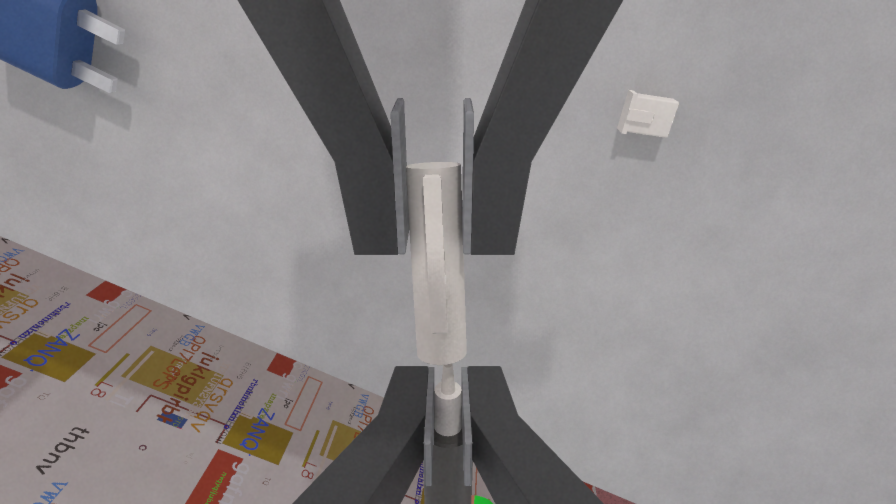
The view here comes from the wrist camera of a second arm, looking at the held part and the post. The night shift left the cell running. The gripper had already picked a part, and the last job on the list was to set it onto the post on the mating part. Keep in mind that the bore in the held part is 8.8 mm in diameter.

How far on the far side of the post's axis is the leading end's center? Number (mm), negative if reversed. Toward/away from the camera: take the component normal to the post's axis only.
0.0
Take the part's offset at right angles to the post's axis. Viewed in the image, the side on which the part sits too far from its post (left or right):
Left
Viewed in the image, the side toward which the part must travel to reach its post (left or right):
Right
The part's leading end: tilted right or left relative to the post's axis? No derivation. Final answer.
right
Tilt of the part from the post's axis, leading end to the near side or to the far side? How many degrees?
12 degrees to the near side
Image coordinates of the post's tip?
(447, 364)
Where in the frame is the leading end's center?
(441, 353)
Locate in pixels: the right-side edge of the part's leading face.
(466, 352)
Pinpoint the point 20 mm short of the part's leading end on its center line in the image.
(438, 275)
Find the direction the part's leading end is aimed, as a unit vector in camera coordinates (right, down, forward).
[0.04, 0.96, 0.29]
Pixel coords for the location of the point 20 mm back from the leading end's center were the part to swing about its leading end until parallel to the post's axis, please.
(441, 283)
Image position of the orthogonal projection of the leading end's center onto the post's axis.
(447, 353)
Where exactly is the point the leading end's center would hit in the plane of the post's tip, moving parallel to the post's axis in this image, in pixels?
(441, 364)
